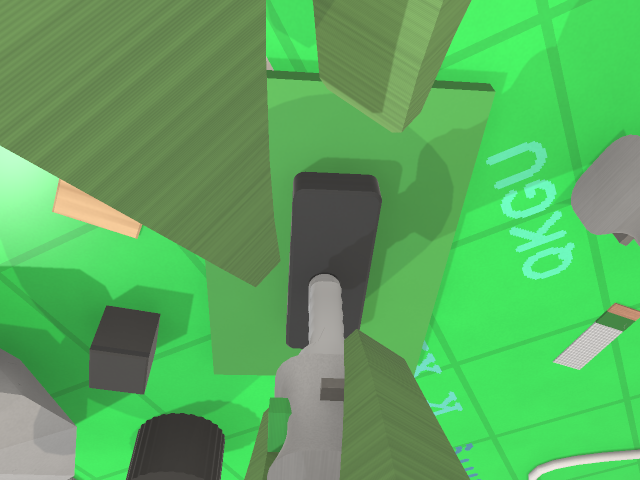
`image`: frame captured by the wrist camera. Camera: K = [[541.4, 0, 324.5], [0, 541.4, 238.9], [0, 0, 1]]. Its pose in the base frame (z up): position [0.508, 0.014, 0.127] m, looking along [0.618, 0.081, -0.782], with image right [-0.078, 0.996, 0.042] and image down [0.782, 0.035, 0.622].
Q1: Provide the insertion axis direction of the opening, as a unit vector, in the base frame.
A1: [0.00, 0.00, -1.00]
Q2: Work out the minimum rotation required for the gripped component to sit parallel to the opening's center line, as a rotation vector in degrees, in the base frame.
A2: [-2, 6, 0]
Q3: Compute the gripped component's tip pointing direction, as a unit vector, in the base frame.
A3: [0.11, 0.03, -0.99]
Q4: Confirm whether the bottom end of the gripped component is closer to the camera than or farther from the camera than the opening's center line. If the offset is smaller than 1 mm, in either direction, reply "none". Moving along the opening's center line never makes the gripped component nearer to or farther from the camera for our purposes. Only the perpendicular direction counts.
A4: none
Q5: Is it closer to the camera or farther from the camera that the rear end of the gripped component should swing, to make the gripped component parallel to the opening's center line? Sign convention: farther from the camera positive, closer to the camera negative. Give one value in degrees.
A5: +7
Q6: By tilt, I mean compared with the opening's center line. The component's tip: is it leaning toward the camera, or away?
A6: away
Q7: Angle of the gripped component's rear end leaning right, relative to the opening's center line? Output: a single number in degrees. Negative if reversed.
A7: -1
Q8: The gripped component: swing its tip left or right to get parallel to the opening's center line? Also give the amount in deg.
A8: 1° left
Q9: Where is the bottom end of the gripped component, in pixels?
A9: [324, 286]
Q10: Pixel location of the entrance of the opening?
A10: [324, 284]
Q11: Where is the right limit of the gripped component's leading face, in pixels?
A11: [339, 285]
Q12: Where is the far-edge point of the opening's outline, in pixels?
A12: [324, 296]
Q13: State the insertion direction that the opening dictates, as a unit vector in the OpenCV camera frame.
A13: [-0.04, -0.62, 0.78]
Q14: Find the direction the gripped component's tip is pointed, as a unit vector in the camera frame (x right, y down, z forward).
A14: [-0.02, -0.53, 0.85]
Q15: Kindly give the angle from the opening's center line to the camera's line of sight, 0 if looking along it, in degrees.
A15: 43
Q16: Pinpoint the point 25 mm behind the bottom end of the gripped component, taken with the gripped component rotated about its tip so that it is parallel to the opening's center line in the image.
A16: [328, 355]
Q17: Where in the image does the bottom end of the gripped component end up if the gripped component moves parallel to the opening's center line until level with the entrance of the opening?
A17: [324, 284]
